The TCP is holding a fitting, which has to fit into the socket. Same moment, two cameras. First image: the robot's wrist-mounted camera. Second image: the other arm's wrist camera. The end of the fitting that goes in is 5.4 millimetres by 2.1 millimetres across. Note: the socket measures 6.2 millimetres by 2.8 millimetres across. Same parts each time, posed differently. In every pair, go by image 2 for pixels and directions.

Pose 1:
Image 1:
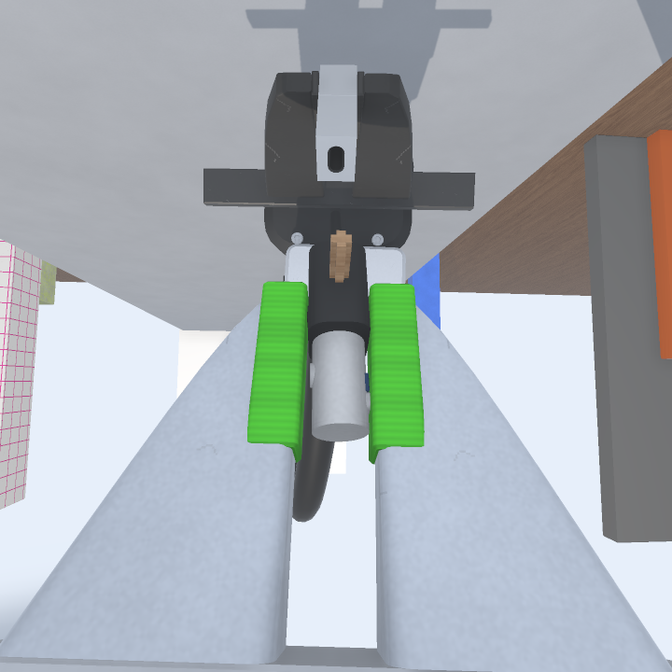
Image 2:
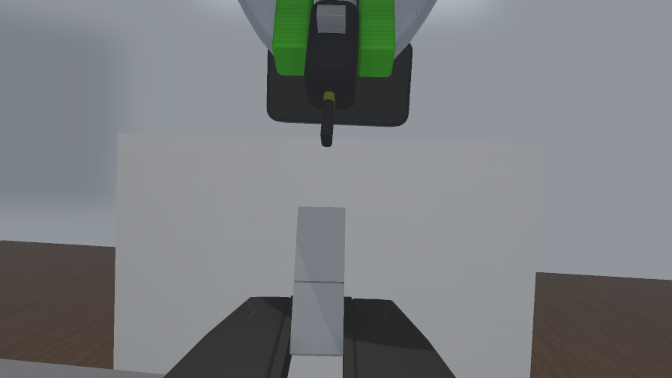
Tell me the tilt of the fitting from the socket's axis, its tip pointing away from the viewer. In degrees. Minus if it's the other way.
0
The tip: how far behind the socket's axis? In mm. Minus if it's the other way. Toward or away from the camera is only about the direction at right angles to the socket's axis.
-1.9
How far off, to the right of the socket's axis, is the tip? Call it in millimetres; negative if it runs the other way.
0.1
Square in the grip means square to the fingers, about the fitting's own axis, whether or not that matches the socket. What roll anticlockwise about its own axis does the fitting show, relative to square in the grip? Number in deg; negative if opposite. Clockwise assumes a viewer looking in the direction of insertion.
-2
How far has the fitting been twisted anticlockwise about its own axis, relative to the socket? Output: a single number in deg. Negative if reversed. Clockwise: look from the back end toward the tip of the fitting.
-2
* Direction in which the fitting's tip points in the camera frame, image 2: [-0.06, 0.93, -0.36]

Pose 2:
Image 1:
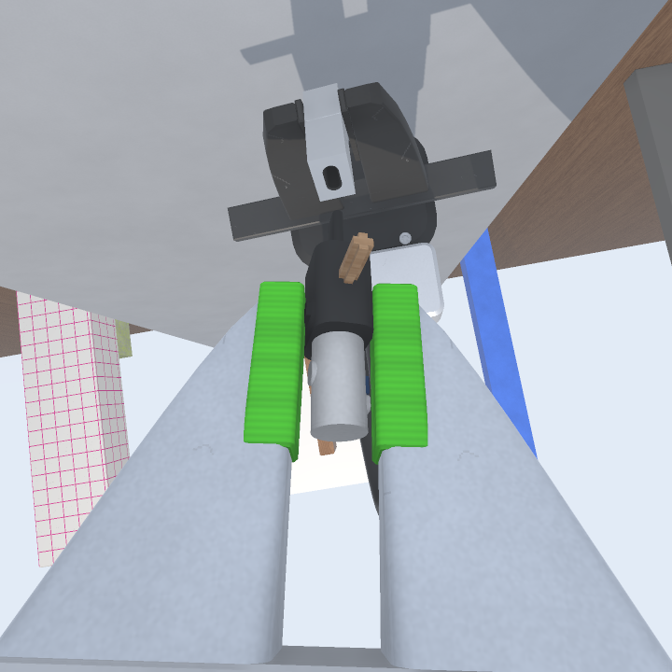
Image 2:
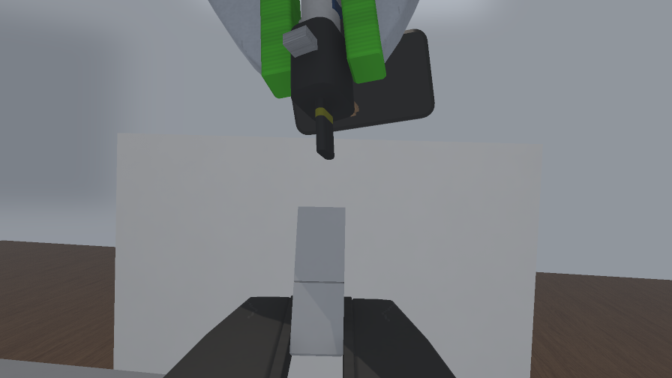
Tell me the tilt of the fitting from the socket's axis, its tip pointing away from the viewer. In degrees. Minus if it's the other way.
0
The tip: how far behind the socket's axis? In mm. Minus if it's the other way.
2.1
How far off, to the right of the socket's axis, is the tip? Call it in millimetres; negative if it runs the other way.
0.1
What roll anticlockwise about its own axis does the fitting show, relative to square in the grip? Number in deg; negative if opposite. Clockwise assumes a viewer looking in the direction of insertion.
-14
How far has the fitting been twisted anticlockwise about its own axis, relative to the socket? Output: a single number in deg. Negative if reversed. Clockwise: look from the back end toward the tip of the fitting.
-26
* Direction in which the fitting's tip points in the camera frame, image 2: [0.04, 0.94, -0.35]

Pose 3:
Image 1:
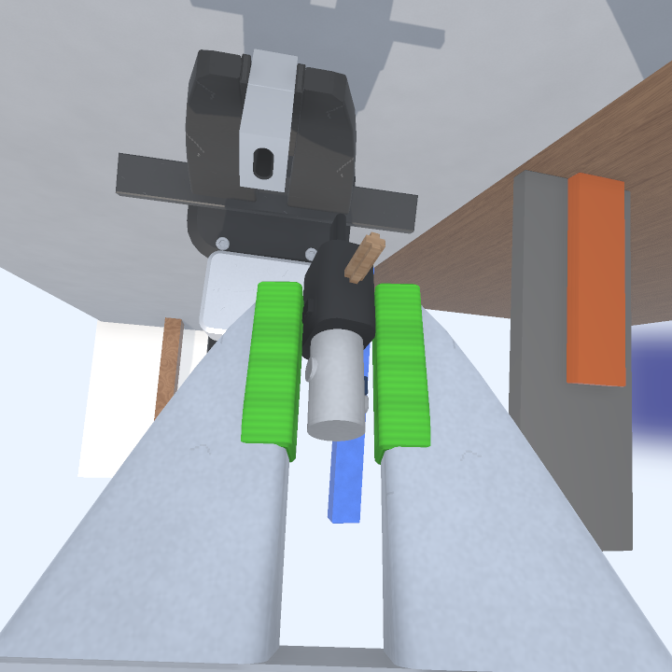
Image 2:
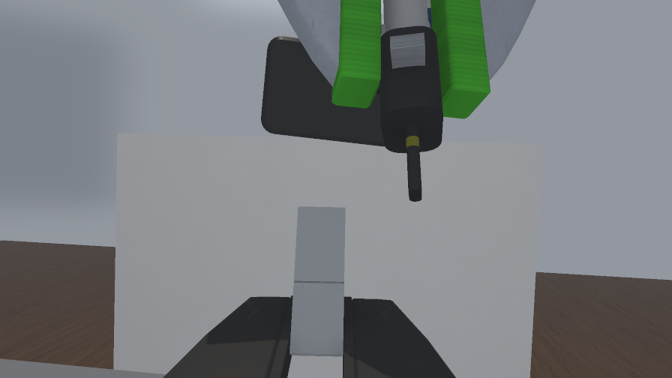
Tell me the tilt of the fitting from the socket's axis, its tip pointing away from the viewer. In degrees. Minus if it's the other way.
-2
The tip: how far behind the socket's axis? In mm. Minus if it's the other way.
-10.6
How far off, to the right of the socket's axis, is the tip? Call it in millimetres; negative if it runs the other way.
15.8
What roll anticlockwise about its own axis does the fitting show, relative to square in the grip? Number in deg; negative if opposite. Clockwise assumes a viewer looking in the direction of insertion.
-20
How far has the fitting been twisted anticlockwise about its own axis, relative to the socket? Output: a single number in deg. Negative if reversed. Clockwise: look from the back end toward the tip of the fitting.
-11
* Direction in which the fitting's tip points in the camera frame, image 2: [-0.02, 0.92, -0.39]

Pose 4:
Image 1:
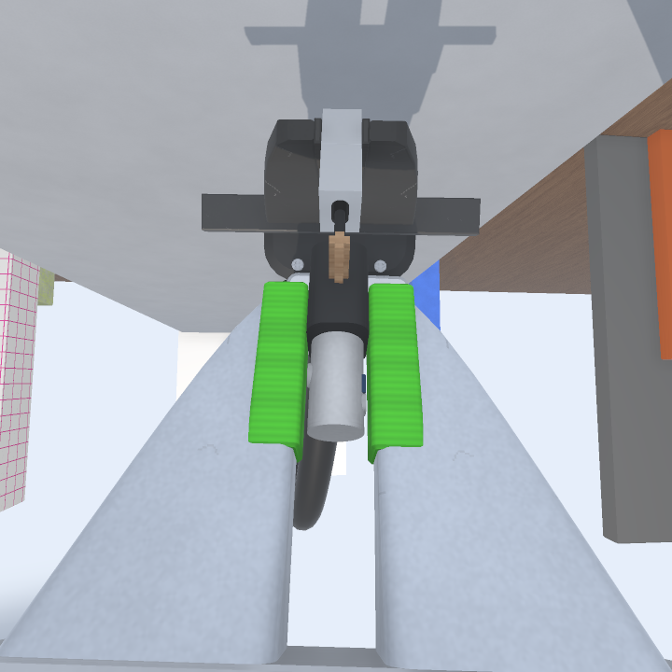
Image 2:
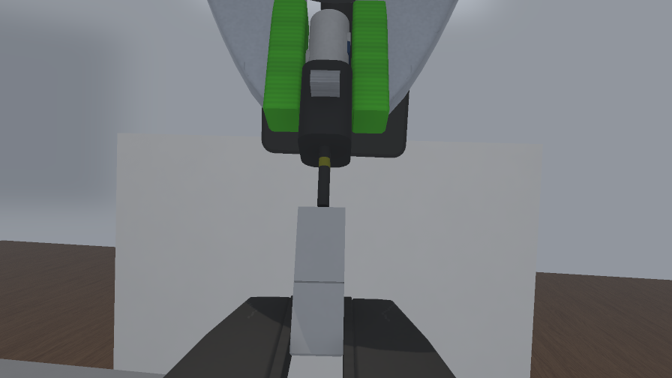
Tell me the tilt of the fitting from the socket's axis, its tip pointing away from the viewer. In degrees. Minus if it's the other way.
0
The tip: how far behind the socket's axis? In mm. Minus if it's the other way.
0.0
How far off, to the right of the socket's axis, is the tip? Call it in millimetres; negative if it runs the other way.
0.0
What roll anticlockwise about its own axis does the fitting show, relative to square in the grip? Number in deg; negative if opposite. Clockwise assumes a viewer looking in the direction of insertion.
0
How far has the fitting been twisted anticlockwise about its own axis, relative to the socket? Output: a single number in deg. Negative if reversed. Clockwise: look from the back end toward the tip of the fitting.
0
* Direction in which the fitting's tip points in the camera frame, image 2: [-0.02, 0.93, -0.36]

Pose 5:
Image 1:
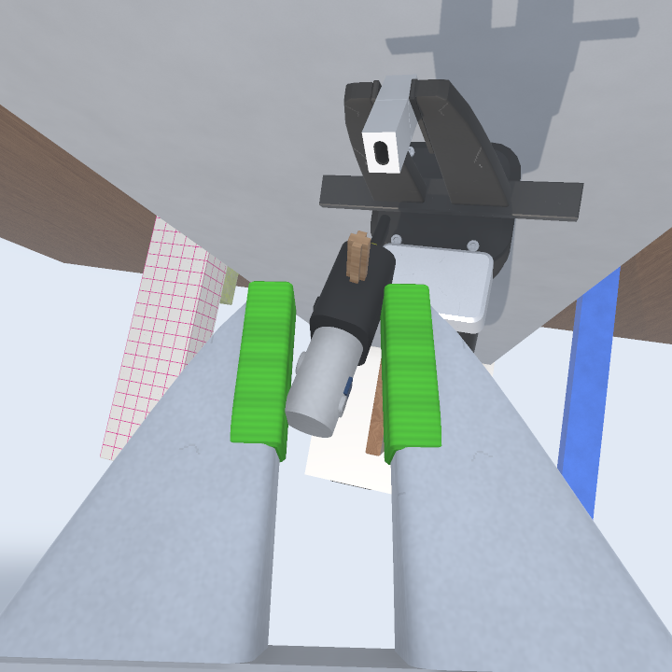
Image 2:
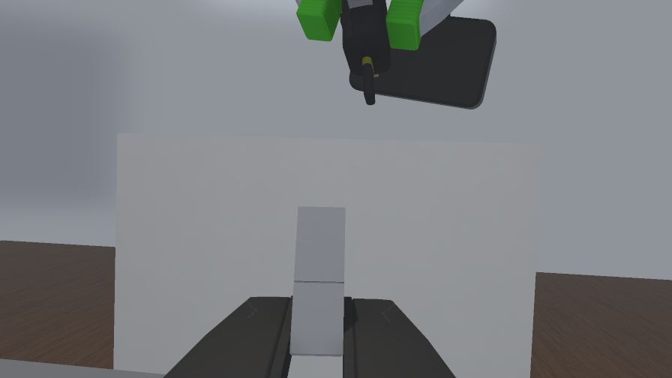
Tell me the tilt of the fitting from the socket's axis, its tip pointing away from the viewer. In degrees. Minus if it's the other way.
0
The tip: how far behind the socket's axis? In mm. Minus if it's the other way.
6.7
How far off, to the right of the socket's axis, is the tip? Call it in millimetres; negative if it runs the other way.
9.1
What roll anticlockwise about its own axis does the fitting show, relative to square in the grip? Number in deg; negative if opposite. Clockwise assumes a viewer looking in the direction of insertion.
0
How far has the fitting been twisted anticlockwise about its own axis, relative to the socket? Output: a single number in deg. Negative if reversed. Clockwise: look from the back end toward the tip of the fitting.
-13
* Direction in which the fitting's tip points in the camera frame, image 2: [0.01, 0.93, -0.36]
